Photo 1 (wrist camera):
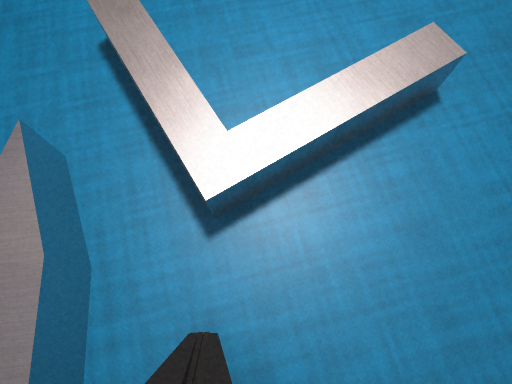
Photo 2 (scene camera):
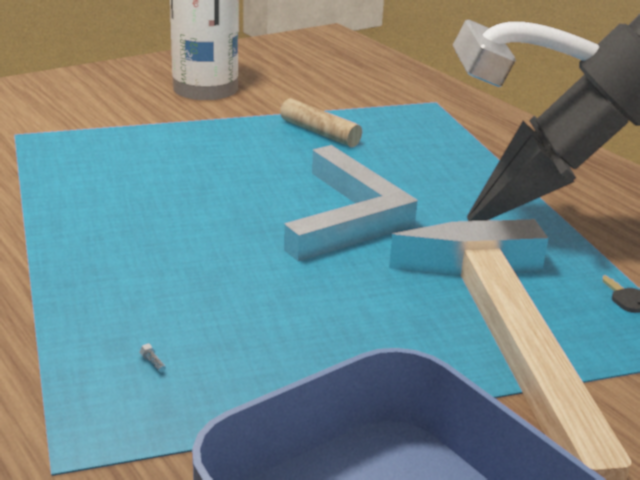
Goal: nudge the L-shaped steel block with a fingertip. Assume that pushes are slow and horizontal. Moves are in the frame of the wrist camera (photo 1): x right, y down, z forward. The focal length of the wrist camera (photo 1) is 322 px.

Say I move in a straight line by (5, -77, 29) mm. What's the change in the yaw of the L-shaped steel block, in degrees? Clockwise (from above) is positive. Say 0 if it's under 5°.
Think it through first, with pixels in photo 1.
The push goes from (204, 339) to (227, 126).
In photo 1, it goes mostly up.
The center of mass is at (249, 99). Projected to the push's height, it's at (250, 108).
The push's line passes left of the center of mass.
Pushing up, left of the center of mass, turns it clockwise.
Answer: 12
